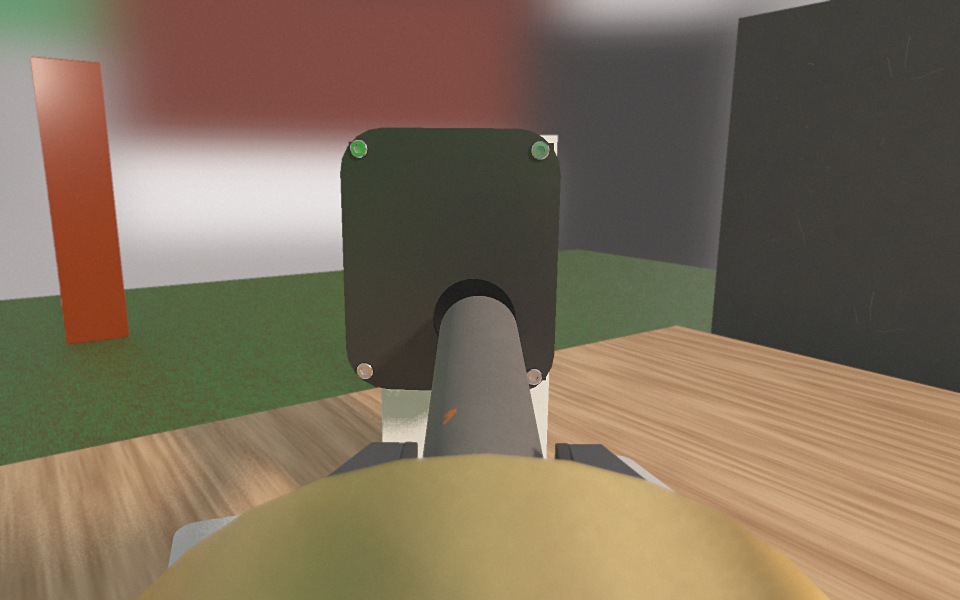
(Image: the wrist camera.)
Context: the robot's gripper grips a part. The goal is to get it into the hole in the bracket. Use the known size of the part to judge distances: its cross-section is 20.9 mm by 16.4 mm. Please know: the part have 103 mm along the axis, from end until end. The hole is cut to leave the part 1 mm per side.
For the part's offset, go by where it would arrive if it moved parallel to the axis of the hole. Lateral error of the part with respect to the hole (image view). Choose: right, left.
Right

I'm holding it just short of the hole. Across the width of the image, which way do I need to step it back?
To the left.

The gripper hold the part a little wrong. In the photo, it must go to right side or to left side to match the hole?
Left side

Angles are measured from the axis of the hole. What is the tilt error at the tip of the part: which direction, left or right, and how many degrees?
Left, 5°

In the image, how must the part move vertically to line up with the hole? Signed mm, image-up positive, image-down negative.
+2.4 mm

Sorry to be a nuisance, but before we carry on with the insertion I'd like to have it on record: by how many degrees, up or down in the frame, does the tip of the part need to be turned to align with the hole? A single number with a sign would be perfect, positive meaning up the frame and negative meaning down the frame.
-6°
